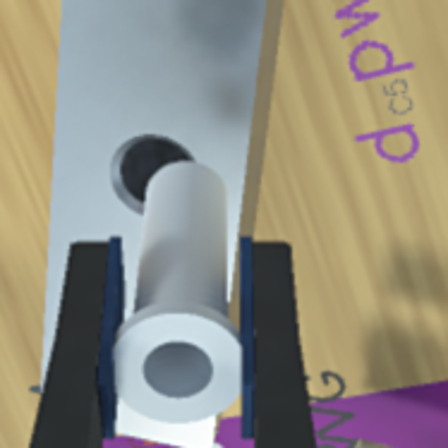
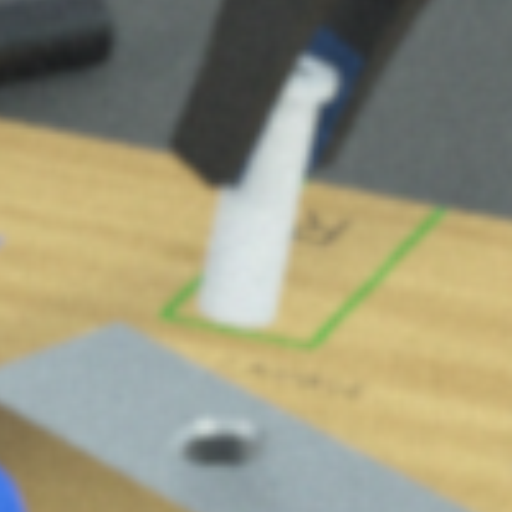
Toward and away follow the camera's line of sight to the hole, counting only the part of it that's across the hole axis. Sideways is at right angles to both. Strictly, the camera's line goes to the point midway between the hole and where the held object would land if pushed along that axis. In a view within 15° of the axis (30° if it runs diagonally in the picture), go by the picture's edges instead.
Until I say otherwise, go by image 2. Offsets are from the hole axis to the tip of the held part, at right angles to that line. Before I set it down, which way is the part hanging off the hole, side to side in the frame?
Right

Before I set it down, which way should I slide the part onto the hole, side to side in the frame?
Left

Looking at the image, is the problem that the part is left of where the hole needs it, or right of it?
It's right of it.

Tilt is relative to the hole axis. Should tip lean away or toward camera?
away

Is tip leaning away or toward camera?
toward

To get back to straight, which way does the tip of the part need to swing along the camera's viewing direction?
Away from the camera

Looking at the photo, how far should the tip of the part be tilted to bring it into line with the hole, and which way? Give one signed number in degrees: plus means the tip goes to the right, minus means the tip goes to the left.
9.3°

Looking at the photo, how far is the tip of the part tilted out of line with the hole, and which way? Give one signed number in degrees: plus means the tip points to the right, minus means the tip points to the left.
-9.3°

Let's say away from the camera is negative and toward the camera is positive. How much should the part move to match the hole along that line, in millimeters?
+8.7 mm

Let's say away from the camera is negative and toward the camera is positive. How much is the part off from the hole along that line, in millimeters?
-8.7 mm

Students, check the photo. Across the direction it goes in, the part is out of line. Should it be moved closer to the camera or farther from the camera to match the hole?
Closer
